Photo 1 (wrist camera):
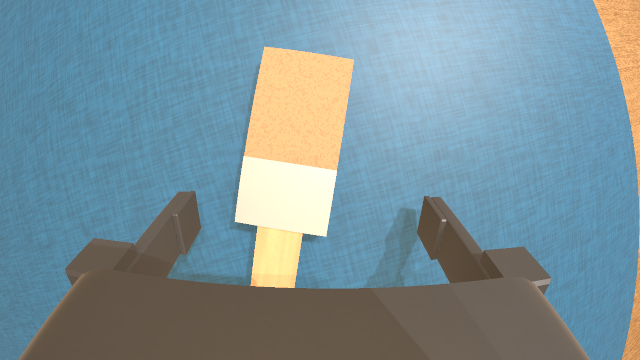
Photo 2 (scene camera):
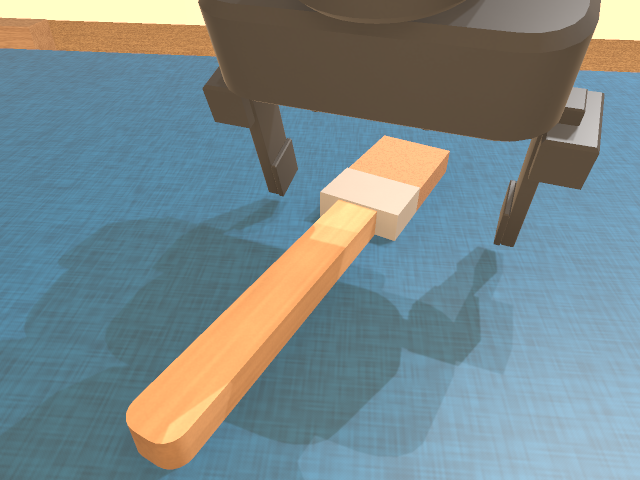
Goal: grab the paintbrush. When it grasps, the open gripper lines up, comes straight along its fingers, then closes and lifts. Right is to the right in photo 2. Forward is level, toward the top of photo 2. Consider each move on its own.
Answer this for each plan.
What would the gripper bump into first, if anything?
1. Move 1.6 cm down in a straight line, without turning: The table
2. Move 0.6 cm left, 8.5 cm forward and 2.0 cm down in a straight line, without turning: The table
